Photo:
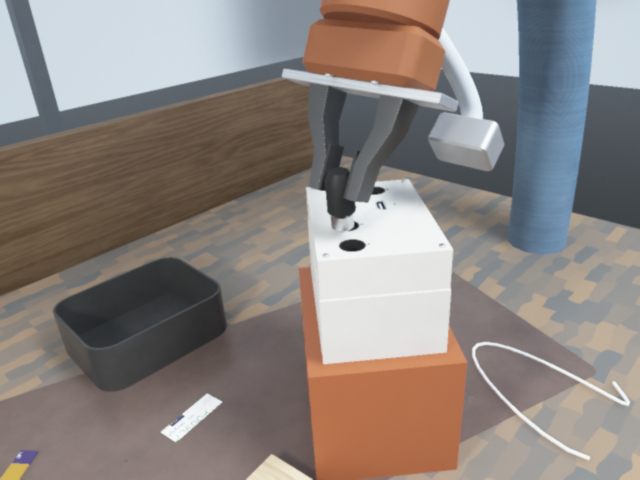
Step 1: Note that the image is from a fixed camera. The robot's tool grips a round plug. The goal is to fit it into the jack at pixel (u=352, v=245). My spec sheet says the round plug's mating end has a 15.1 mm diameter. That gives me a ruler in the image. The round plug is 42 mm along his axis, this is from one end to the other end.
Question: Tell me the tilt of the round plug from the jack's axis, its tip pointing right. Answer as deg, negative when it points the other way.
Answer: +1
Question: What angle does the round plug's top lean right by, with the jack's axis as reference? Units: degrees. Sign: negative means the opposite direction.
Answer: -1
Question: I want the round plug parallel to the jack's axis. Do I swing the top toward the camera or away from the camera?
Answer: Away
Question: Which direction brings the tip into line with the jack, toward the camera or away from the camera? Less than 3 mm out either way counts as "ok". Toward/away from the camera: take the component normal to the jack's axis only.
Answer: Toward
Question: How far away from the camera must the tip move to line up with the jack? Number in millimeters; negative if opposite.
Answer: -12.9
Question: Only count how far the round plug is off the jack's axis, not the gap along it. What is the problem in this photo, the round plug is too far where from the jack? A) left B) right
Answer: A
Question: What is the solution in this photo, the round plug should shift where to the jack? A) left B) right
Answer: B
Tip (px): [342, 228]
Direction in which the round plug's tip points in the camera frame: [0.08, 0.84, 0.54]
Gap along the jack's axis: 6.4 mm
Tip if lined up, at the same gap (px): [352, 236]
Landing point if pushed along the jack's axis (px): [343, 236]
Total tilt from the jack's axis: 5 degrees
